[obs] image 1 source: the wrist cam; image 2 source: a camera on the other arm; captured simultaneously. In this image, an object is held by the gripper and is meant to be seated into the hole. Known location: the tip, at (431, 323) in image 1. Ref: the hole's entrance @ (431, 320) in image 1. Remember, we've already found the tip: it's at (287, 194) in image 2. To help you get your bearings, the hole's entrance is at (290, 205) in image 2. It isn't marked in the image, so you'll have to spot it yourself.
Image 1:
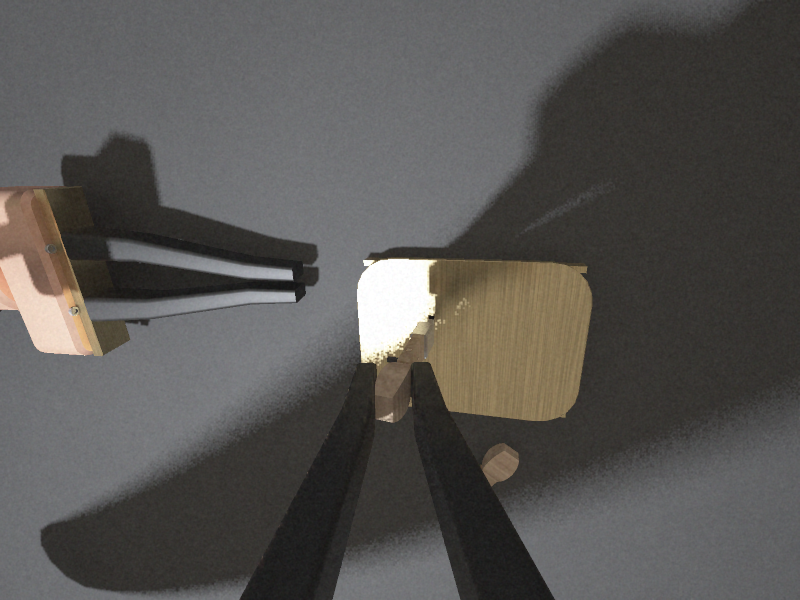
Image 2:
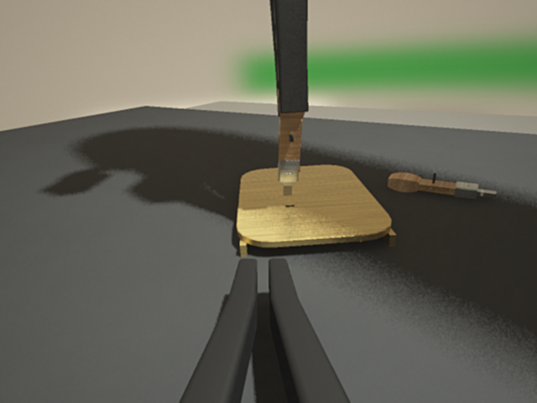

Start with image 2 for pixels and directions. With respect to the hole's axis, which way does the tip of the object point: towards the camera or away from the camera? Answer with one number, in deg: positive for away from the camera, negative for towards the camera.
5
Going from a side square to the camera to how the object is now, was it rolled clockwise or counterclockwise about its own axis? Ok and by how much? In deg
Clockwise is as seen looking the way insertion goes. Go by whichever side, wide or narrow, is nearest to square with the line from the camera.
Can't tell exactly from this view: somewhere between 25 degrees clockwise and 30 degrees counterclockwise. A closer look or another angle would help.
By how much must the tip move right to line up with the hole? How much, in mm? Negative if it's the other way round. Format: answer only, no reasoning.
1
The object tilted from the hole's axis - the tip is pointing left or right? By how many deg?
4 degrees left
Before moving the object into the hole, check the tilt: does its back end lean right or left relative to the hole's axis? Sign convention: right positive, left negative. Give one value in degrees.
4
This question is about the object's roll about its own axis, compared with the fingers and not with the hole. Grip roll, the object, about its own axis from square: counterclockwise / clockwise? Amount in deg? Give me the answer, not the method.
1 degree counterclockwise
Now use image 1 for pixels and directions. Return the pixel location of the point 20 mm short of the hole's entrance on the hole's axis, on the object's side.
(424, 337)
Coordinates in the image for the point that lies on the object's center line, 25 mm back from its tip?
(416, 349)
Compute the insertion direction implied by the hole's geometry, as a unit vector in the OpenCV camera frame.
[0.22, -0.31, 0.92]
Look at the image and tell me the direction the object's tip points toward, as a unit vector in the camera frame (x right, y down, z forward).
[0.31, -0.37, 0.88]
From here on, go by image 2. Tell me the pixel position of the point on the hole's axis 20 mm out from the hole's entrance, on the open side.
(289, 173)
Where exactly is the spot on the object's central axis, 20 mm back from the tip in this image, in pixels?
(288, 162)
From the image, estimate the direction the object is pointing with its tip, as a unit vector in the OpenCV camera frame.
[-0.01, 0.87, 0.49]
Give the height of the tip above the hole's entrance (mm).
7
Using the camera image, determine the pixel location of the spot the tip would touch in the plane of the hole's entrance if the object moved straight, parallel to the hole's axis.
(287, 205)
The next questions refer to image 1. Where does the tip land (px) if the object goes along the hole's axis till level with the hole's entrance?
(433, 318)
